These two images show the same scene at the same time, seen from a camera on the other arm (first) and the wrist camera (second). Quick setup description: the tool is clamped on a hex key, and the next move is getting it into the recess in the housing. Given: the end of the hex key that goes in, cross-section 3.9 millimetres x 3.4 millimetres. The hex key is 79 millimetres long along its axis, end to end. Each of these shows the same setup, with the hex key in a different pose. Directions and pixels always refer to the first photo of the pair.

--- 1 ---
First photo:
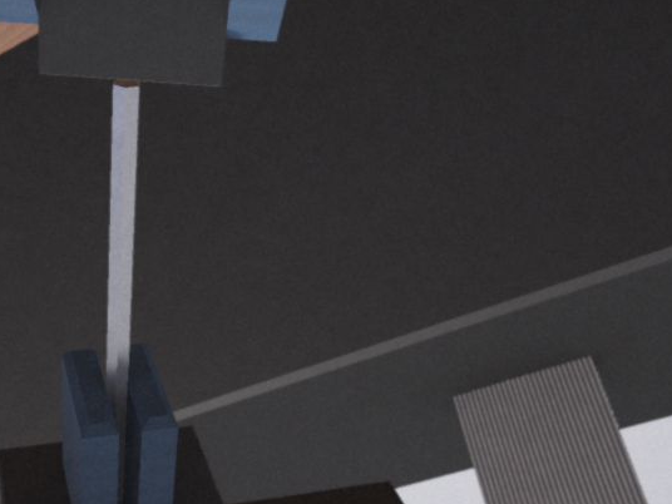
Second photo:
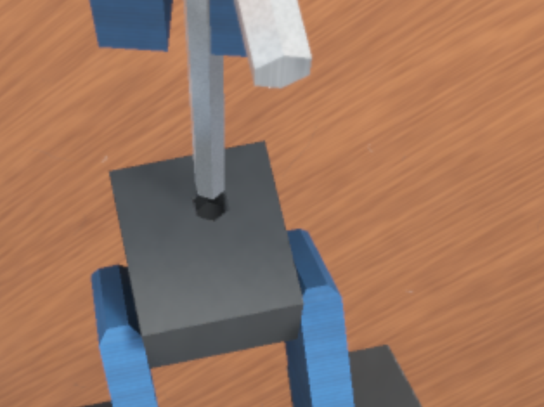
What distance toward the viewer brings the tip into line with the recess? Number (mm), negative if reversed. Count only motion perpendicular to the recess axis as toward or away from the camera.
0

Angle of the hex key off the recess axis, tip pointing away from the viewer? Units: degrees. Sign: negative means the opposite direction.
0

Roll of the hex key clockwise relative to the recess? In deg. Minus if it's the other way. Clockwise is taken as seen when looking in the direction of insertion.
0

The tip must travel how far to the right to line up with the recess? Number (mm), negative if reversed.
0

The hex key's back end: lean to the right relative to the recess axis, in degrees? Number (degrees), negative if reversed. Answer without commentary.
0
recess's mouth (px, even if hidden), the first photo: [127, 40]
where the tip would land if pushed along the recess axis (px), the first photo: [128, 40]
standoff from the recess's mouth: 6 mm

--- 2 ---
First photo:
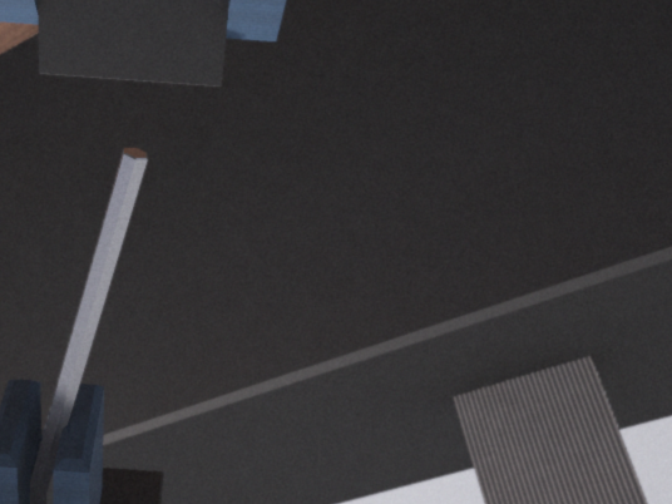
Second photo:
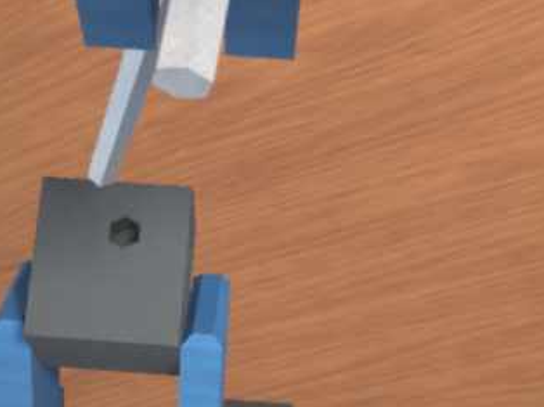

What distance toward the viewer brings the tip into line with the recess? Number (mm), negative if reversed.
1

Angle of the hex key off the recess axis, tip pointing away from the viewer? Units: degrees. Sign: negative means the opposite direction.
-1

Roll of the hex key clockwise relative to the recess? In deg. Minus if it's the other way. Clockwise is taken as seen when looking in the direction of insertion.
5

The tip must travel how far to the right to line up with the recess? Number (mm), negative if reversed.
-2

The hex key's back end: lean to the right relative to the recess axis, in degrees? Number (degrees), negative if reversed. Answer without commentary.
-13
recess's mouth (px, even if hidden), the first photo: [127, 40]
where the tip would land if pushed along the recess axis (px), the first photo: [140, 38]
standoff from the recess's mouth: 16 mm

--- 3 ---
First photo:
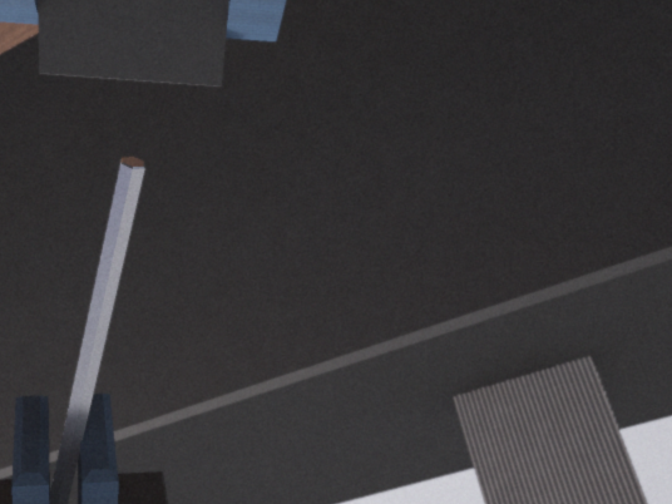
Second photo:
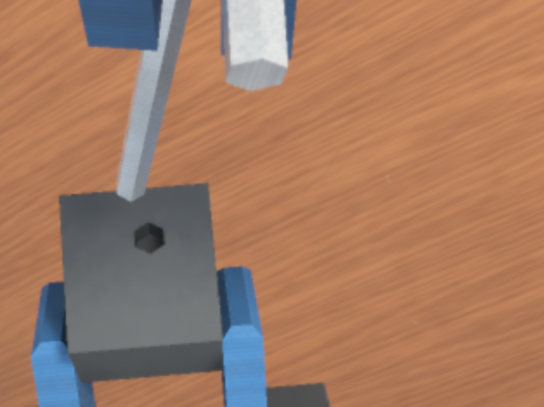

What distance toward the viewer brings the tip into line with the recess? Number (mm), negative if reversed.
0

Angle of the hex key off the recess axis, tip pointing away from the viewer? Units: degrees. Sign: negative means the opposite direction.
-1

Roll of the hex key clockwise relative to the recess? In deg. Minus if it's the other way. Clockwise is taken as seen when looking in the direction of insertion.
2

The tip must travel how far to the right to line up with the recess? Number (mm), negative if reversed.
-1

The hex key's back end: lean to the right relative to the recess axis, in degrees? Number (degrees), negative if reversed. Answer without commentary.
-10
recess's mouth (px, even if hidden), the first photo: [127, 40]
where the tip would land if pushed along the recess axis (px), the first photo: [137, 41]
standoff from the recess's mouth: 17 mm

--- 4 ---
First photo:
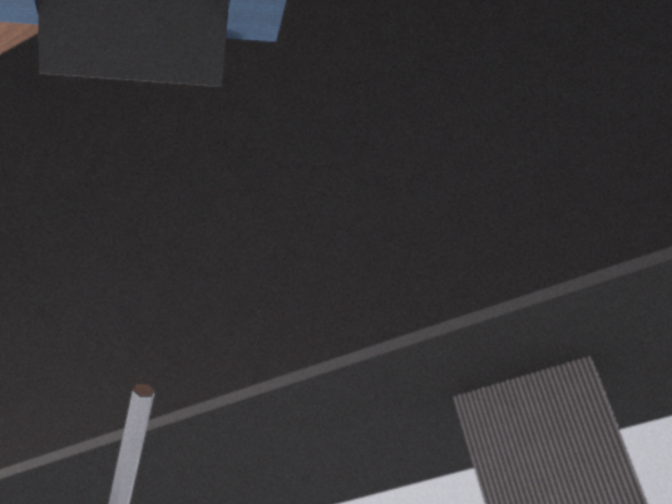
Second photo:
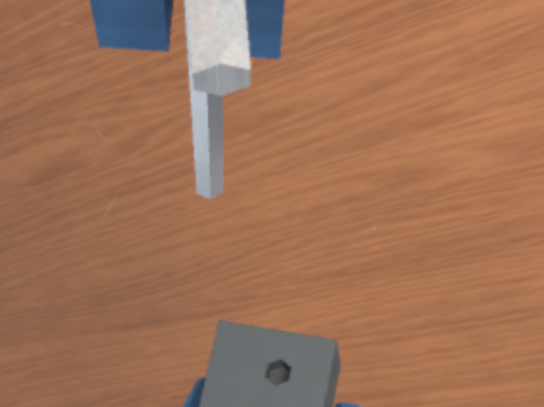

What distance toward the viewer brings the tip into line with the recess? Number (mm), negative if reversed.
5

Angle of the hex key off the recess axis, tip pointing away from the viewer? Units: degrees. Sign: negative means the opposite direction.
-1

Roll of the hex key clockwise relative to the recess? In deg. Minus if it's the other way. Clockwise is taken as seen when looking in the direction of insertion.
-16

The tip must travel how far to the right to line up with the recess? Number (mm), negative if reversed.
-4

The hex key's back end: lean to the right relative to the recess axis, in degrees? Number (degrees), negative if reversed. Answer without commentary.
-7
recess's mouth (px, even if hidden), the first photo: [127, 40]
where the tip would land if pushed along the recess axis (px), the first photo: [162, 30]
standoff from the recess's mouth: 62 mm

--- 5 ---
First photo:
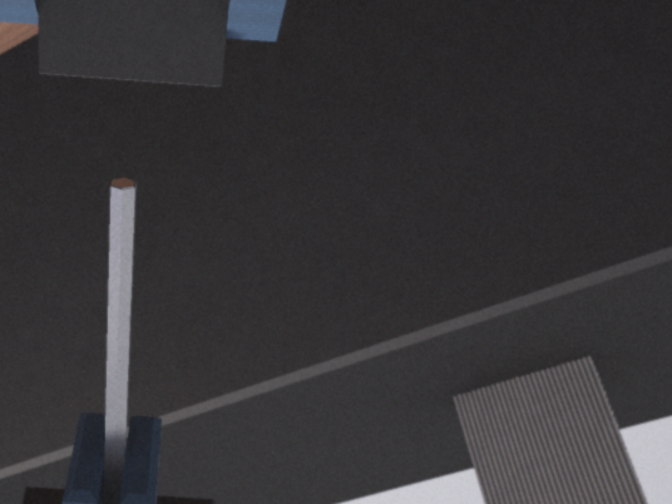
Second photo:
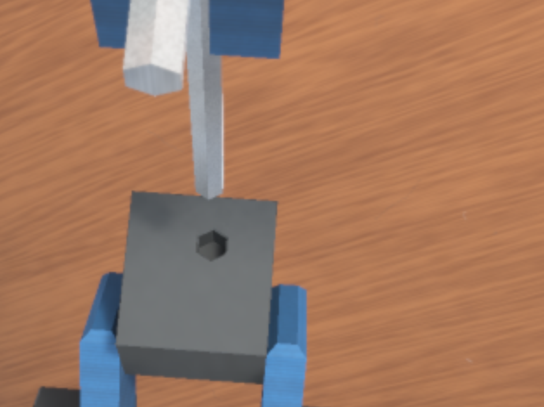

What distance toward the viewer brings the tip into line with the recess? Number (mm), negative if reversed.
0

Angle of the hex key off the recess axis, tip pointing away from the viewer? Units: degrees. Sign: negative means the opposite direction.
0

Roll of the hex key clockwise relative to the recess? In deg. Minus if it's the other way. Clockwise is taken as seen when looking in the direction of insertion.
0

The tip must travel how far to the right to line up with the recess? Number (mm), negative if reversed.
0

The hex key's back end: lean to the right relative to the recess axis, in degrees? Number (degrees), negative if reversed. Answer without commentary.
0
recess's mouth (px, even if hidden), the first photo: [127, 40]
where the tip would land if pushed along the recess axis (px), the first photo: [127, 40]
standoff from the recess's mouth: 21 mm
